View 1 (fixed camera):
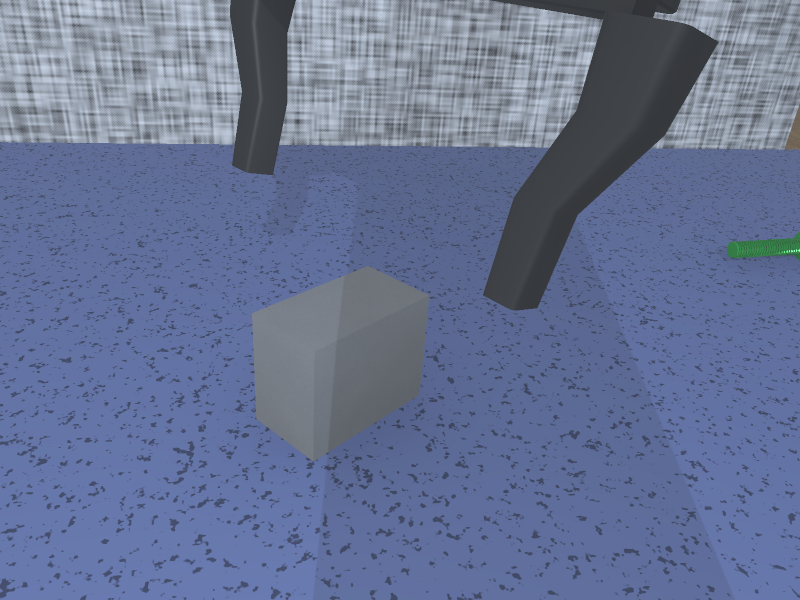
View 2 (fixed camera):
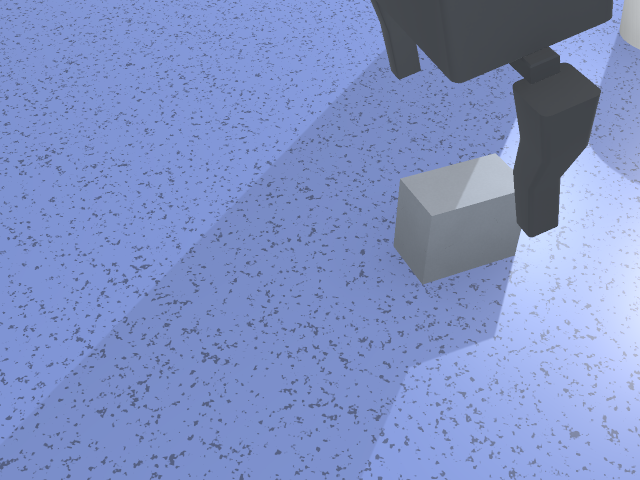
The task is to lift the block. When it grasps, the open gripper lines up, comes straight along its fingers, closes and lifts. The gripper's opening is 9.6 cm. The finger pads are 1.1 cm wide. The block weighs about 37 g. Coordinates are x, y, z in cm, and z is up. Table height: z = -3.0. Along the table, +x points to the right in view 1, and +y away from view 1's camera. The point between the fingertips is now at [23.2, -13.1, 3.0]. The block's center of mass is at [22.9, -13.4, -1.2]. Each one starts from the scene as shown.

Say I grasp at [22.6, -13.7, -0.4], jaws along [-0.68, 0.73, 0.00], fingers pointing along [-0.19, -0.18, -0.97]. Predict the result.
It's held firmly, and lifts cleanly.

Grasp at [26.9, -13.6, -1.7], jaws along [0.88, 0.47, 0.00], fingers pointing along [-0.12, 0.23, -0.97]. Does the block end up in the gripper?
No.

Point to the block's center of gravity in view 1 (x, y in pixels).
[342, 357]

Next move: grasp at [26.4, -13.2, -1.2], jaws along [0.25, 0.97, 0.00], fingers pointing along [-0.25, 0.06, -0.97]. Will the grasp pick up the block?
No

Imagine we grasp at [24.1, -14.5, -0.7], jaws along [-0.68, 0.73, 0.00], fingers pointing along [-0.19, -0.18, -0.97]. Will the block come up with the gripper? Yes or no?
Yes

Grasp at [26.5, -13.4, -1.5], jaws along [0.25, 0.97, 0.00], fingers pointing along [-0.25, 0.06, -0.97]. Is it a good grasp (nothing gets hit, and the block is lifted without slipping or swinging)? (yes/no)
no

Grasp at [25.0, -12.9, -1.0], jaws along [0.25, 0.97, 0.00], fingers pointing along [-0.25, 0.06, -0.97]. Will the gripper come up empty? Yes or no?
Yes

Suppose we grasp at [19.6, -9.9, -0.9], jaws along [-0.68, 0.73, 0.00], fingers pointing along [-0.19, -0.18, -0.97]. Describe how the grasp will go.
A finger hits the block on the way in.

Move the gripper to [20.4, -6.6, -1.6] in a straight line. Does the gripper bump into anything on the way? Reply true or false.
true

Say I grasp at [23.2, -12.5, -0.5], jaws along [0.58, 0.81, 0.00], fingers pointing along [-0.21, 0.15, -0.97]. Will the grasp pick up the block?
Yes.
